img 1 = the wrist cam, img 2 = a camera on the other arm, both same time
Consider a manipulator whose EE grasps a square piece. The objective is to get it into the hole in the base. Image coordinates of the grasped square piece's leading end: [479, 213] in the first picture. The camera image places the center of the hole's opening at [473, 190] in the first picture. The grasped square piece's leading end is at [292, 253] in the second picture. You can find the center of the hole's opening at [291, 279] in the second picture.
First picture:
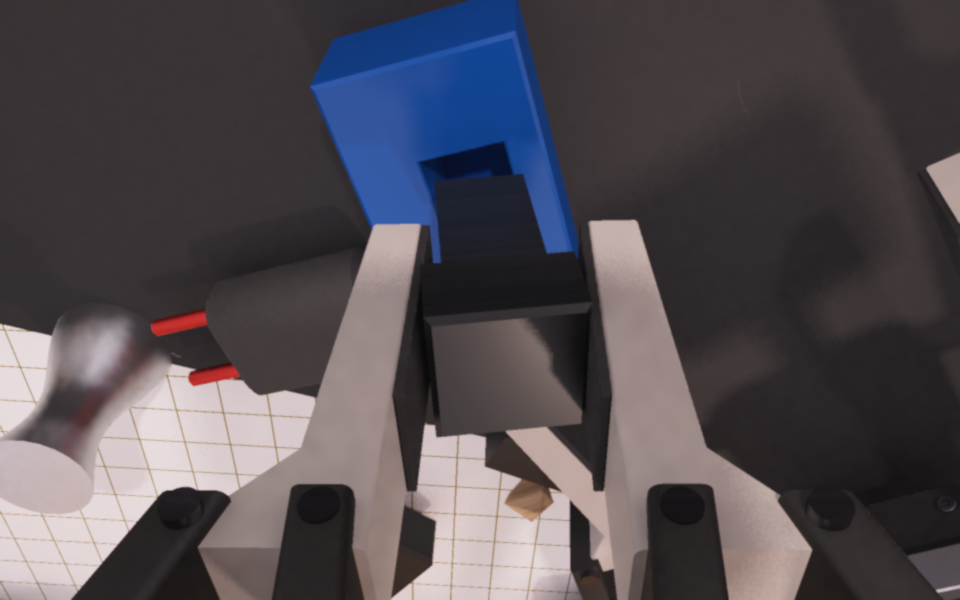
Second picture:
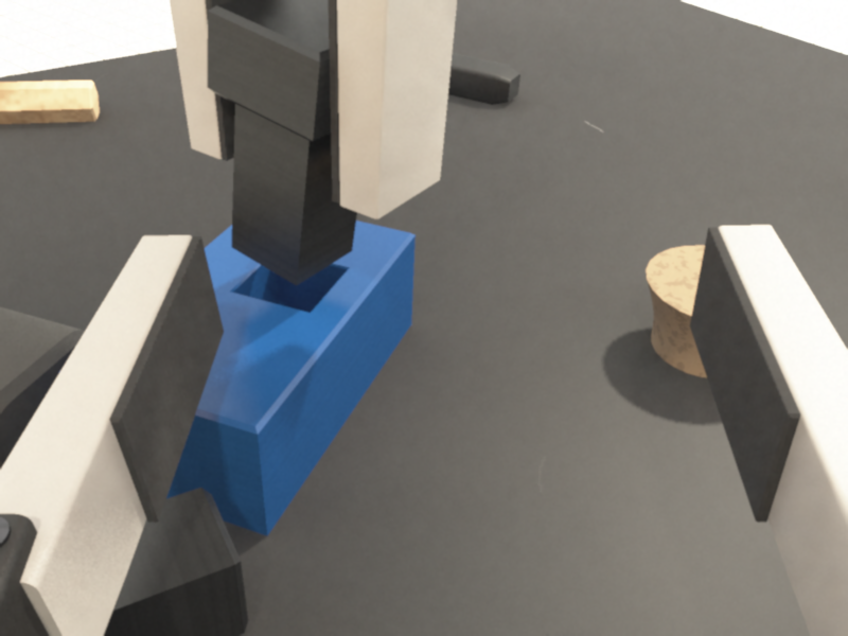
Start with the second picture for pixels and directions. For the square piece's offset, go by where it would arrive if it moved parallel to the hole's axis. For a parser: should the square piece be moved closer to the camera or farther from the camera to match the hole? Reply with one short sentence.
It should be moved farther from the camera.
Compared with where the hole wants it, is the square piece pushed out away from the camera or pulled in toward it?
Pulled in
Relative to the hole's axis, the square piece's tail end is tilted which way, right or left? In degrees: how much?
6° right
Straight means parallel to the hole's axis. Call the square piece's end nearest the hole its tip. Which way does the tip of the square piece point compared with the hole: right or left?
Left
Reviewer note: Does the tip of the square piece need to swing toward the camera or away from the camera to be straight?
The tip needs to swing 4° toward the camera.
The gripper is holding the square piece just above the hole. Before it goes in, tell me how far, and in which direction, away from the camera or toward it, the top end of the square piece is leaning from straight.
4 degrees, toward the camera
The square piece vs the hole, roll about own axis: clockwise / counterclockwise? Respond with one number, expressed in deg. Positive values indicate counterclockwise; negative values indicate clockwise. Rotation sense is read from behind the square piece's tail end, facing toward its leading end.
-14
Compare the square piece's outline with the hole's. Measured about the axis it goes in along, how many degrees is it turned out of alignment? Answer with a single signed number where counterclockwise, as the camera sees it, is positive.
-14 degrees
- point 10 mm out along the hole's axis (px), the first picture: [471, 216]
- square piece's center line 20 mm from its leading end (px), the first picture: [490, 269]
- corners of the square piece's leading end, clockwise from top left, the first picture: [440, 183], [516, 176], [517, 241], [445, 247]
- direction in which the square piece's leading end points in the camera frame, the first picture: [-0.09, -0.59, 0.80]
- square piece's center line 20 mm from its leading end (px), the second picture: [299, 166]
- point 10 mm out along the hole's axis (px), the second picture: [288, 237]
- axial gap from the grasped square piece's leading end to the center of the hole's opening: 7.2 mm
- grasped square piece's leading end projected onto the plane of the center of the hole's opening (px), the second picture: [294, 283]
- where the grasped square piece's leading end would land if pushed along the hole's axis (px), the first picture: [481, 194]
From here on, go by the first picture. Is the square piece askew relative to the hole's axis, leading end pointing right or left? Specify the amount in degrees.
7° left
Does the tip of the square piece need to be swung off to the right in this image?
Yes.
